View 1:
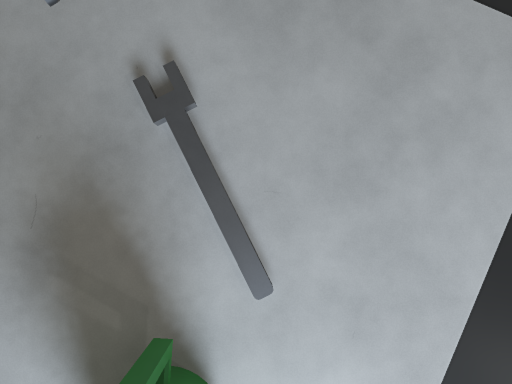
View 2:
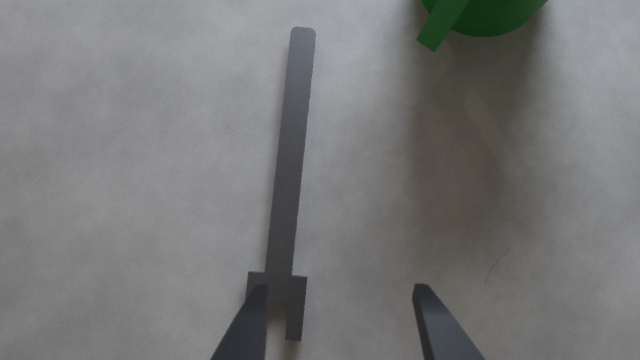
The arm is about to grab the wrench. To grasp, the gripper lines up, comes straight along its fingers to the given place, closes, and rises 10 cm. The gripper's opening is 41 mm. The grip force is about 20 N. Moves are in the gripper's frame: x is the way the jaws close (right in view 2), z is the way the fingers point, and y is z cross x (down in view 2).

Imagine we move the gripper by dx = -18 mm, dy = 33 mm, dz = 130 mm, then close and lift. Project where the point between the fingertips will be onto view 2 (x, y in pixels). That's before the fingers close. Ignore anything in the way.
(293, 138)

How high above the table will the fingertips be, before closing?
9 mm

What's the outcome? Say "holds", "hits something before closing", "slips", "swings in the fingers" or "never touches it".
holds
